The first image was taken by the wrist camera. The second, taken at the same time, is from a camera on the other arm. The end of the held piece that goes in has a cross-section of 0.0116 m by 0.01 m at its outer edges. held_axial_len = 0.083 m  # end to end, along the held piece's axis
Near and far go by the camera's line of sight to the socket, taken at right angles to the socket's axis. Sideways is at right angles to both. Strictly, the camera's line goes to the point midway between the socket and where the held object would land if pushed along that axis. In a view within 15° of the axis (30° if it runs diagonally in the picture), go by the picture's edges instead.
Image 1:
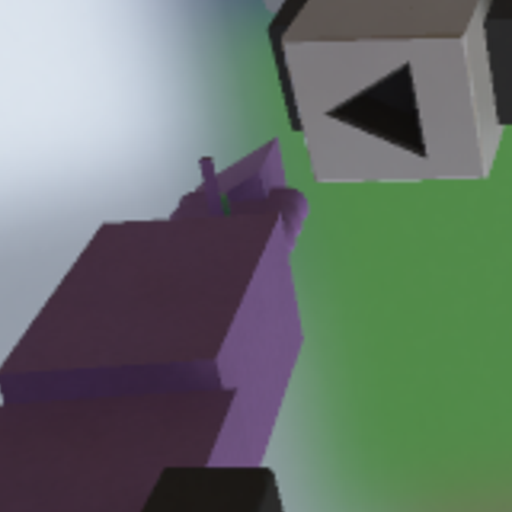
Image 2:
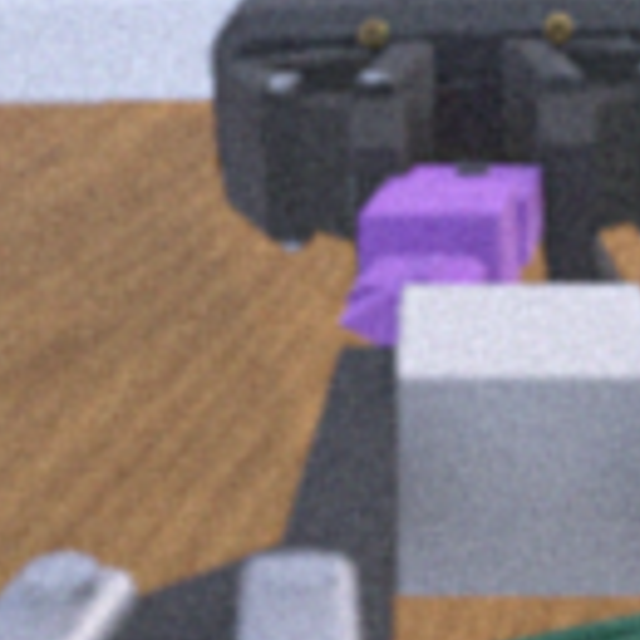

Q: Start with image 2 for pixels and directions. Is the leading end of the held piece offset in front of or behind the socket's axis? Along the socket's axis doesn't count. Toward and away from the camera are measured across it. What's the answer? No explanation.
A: in front
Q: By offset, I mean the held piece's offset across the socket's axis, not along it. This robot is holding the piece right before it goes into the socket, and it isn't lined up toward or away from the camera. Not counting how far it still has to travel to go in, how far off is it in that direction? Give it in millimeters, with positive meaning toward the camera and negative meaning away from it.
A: +1.5 mm
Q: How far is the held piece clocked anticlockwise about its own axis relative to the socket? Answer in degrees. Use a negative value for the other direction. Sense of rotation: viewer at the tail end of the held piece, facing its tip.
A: -2
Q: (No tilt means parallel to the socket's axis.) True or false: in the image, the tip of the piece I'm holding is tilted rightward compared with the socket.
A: False
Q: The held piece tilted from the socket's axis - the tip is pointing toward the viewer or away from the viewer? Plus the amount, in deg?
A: 6 degrees toward
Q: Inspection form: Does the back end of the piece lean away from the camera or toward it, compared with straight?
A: The back end leans 6° away from the camera.
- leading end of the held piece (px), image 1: (257, 181)
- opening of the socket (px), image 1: (386, 112)
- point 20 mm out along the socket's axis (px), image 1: (346, 193)
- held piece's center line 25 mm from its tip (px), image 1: (205, 283)
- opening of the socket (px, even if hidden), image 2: (520, 384)
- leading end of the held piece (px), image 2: (399, 323)
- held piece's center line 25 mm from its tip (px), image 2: (430, 274)
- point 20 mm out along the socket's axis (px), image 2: (512, 317)
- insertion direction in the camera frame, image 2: [0.00, 0.32, -0.95]
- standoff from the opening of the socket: 14.5 mm
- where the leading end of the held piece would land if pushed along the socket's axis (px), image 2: (395, 373)
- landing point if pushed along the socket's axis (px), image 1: (293, 123)
